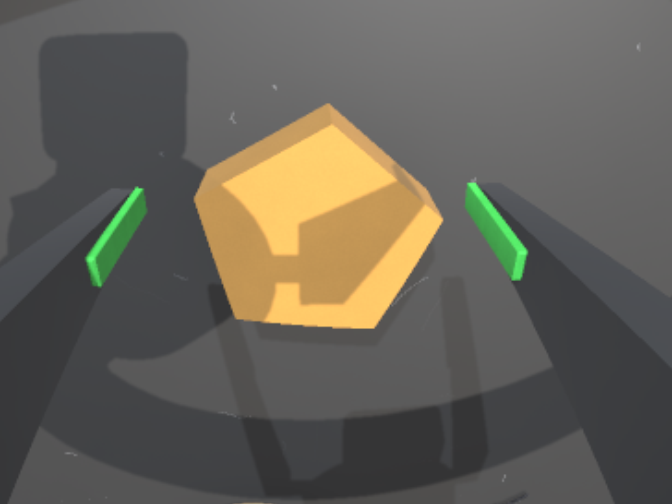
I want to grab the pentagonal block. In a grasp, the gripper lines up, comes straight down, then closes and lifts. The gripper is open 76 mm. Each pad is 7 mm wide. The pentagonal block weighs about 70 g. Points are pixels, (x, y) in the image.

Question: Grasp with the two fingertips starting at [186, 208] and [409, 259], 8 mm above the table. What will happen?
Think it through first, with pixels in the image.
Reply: Way in: clear.
The fingers overlap it by 14 mm from their tips.
Width at the pads: 64 mm
Once gripped, the pads press on it about 20° from head-on.
Weight: about 70 g
Center of mass: [315, 229], 6 mm horizontally from the middle of where it's gripped
The pads can hold that.
Answer: It's held firmly, and lifts cleanly.
